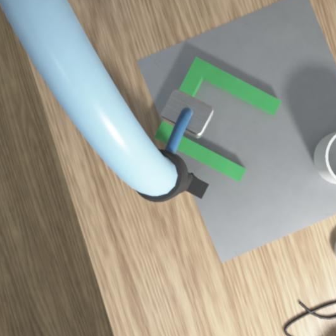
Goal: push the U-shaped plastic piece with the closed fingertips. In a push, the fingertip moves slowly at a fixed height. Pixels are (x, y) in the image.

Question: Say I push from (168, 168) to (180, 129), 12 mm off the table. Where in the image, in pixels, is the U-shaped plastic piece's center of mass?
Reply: (209, 115)

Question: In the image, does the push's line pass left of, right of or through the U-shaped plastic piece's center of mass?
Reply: Left of it

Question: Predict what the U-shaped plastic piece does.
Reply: It slides, and turns clockwise by about 10° (seen from above).
